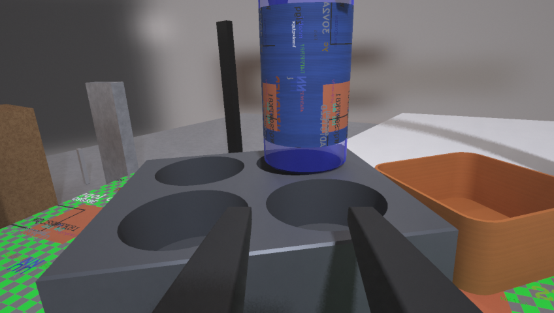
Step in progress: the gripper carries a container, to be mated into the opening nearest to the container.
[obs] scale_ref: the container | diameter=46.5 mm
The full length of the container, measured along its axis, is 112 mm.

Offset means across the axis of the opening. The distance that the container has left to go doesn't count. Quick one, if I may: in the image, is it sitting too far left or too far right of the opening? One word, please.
right
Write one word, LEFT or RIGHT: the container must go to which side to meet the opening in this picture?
LEFT
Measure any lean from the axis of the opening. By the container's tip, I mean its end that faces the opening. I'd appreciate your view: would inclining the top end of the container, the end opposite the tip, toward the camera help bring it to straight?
No
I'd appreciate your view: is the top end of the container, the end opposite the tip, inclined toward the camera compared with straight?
Yes
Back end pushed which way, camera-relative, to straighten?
Away from the camera.
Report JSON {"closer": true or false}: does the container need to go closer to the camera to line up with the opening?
{"closer": false}
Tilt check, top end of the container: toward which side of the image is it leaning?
Right
